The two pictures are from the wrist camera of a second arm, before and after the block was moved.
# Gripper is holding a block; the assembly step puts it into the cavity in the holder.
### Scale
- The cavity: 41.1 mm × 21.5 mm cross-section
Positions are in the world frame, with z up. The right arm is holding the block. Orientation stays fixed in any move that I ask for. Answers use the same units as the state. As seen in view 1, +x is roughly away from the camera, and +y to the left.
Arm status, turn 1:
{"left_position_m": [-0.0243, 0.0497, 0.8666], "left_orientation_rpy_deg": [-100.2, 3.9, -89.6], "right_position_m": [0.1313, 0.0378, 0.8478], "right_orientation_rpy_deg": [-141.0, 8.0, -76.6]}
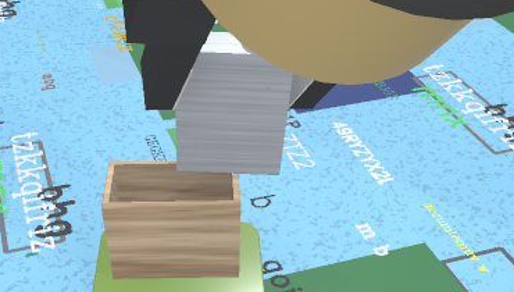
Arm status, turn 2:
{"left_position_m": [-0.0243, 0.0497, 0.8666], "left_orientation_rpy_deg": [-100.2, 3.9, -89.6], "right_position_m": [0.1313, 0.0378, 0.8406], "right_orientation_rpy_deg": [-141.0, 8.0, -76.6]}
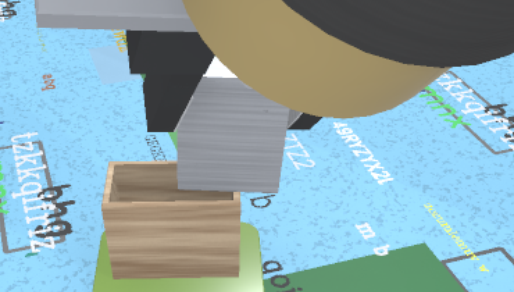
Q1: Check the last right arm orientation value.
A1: [-141.0, 8.0, -76.6]
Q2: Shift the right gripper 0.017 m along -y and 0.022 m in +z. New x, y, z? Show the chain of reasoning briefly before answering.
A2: Now at [0.1313, 0.0378, 0.8406]
Move by [0.0000, -0.0170, 0.0220]
x: 0.1313 + 0.0000 = 0.1313
y: 0.0378 - 0.0170 = 0.0208
z: 0.8406 + 0.0220 = 0.8626
So: [0.1313, 0.0208, 0.8626]
